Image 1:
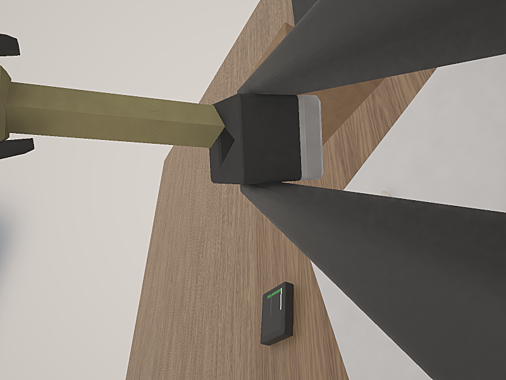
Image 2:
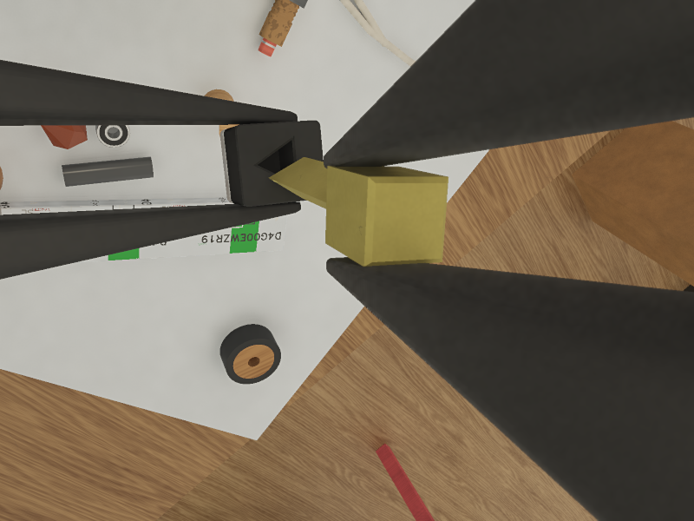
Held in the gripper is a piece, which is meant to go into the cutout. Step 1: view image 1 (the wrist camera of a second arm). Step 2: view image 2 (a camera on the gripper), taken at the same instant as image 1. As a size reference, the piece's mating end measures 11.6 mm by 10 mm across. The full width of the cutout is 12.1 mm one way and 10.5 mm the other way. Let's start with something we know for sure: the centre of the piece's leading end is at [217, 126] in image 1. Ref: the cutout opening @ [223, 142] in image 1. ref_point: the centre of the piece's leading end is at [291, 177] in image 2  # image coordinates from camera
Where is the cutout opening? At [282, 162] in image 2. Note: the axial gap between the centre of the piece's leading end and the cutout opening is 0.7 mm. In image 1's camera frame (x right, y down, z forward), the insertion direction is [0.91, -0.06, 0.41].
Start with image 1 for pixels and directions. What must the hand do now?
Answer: Tilt the piece's tail end 5.7 deg toward the bottom of the picture, pivoting on its leading end. Twist it 5.1 deg counterclockwise, as seen from its tail end. Shift the piece 4.1 mm toward the bottom of the picture and 2.3 mm to the near side. Then push it straight in.
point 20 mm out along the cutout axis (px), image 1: [146, 144]
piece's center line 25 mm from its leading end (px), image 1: [120, 117]
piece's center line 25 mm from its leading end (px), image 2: [321, 189]
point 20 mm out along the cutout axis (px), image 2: [304, 161]
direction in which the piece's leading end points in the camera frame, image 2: [-0.37, -0.22, 0.90]
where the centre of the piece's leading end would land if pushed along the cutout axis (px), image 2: [290, 177]
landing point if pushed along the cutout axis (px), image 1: [219, 126]
